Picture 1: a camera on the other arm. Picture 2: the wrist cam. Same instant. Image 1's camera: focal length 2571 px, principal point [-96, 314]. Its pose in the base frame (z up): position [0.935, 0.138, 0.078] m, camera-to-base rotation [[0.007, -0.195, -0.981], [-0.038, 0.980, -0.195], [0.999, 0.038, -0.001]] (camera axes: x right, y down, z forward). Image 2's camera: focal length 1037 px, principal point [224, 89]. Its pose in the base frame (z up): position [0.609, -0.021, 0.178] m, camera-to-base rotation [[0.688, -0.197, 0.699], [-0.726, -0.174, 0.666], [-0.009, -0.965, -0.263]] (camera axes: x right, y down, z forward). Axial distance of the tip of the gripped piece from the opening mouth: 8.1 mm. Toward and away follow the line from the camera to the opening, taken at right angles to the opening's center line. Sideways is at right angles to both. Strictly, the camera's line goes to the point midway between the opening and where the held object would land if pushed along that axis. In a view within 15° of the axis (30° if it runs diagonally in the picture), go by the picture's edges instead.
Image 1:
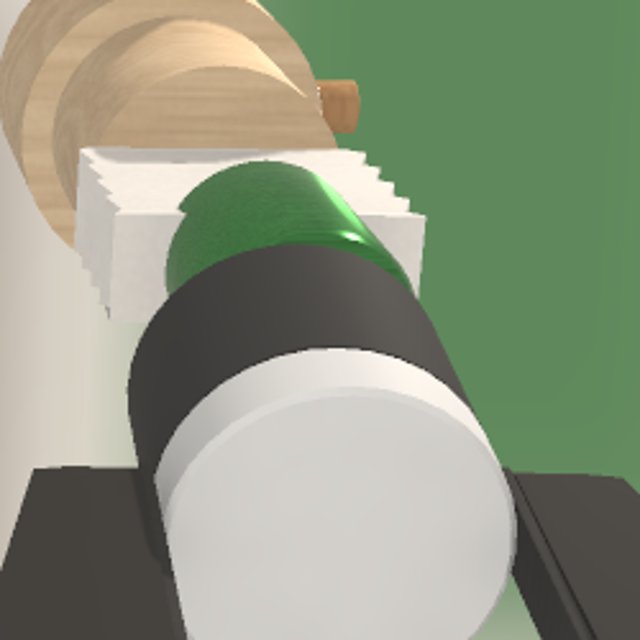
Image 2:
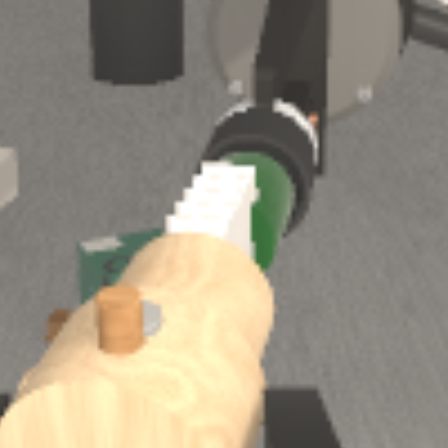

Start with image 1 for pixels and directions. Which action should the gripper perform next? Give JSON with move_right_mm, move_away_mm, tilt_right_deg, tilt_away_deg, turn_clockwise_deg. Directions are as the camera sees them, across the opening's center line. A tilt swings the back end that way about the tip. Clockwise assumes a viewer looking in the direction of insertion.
{"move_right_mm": -3.3, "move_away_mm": -0.4, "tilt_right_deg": 6, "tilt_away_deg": -3, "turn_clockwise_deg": 0}
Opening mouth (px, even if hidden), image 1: [285, 390]
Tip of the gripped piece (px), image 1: [313, 335]
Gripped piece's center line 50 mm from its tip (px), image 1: [190, 160]
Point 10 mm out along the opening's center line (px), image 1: [267, 334]
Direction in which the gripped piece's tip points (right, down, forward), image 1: [0.08, 0.32, -0.94]
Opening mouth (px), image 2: [251, 190]
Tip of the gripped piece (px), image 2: [250, 191]
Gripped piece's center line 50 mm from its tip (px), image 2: [176, 344]
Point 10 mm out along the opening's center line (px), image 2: [244, 210]
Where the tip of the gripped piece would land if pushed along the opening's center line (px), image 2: [255, 175]
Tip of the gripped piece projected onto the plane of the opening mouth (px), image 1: [330, 381]
